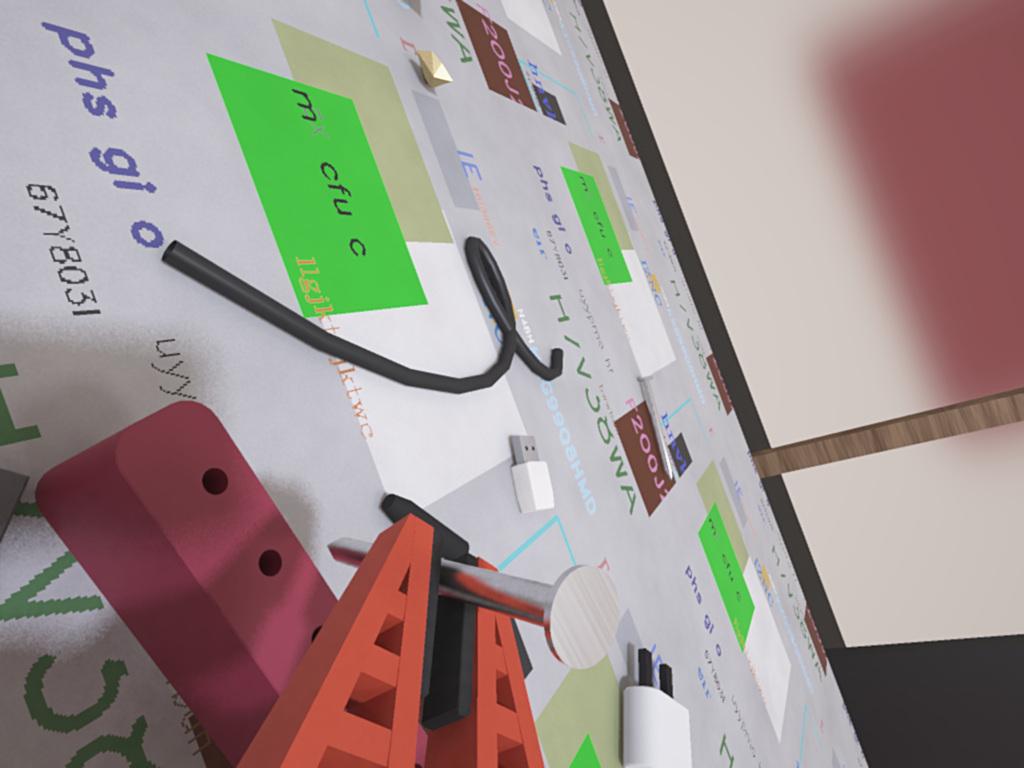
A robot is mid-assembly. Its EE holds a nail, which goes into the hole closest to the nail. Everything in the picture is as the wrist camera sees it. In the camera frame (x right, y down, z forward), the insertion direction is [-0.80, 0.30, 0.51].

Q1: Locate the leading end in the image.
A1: [328, 545]

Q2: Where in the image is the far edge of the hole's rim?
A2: [281, 559]

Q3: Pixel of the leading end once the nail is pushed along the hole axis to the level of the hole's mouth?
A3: [296, 554]

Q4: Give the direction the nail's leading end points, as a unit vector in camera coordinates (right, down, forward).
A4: [-0.62, 0.10, 0.78]

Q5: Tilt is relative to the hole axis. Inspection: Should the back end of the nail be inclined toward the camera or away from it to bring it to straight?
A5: The back end should be inclined 19° away from the camera.

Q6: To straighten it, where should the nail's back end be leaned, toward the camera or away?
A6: It should be leaned away from the camera.

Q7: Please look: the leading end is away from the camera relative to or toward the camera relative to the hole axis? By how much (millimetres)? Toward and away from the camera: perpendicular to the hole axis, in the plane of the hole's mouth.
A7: away, 6.2 mm

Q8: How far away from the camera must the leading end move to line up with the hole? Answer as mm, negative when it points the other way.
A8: -6.2

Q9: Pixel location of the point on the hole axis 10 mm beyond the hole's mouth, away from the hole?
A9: [303, 554]

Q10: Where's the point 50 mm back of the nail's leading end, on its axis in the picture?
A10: [477, 586]

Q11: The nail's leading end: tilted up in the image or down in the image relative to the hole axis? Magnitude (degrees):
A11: up, 11 deg

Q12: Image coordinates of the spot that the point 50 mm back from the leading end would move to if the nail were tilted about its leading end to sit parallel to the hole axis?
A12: [542, 491]

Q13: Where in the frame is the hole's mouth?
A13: [270, 562]

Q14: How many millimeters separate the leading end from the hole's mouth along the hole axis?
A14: 9.9 mm

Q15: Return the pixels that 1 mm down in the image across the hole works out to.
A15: 5.2
